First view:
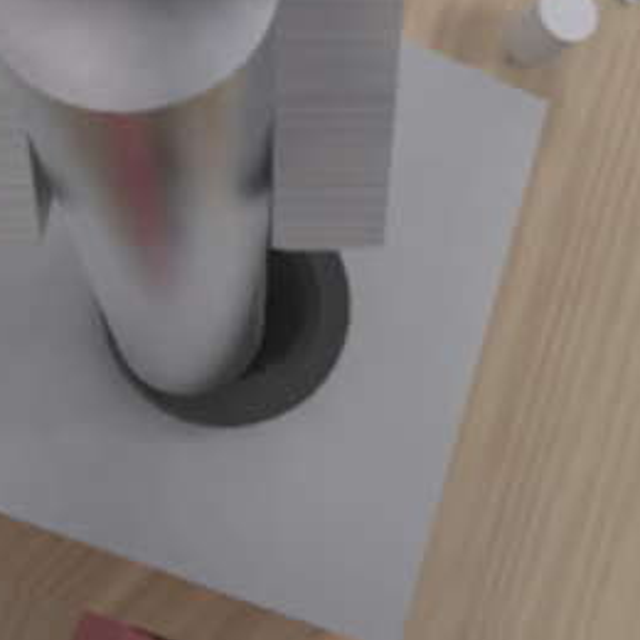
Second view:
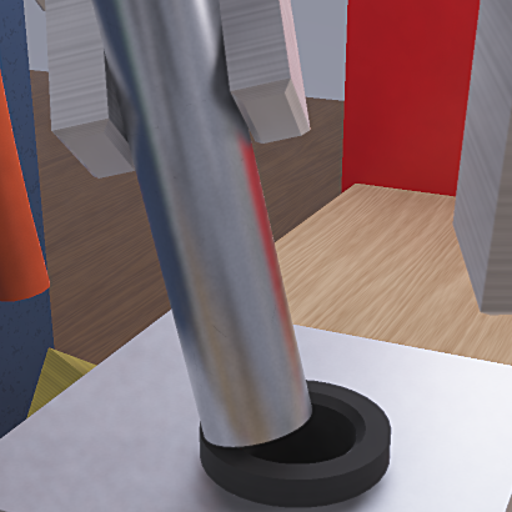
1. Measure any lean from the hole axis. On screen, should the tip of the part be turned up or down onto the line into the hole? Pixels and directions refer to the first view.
up

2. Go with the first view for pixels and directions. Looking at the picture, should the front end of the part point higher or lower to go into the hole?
higher

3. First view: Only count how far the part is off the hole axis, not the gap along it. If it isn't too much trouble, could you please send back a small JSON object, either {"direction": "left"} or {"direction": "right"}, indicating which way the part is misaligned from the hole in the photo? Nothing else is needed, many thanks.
{"direction": "left"}

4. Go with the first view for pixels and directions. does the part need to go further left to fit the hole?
no

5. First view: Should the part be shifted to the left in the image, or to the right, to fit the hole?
It should be shifted to the right.

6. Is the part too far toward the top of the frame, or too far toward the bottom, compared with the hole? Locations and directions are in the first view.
Too far toward the bottom

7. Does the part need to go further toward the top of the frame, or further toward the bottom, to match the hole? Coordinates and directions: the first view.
Further toward the top

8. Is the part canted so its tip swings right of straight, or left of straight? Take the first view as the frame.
Right

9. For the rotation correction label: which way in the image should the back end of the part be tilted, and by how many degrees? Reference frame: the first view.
Right, 13°
